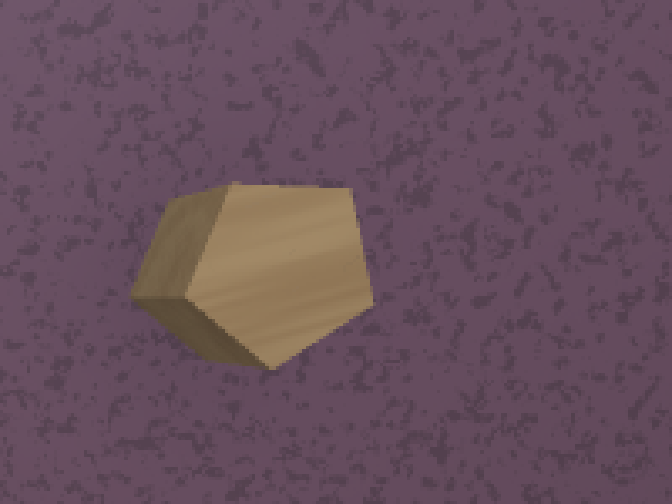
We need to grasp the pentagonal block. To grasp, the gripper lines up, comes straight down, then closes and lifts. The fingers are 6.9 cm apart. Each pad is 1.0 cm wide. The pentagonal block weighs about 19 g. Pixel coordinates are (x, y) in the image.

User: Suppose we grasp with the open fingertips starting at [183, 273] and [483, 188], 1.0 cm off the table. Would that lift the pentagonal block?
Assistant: No.
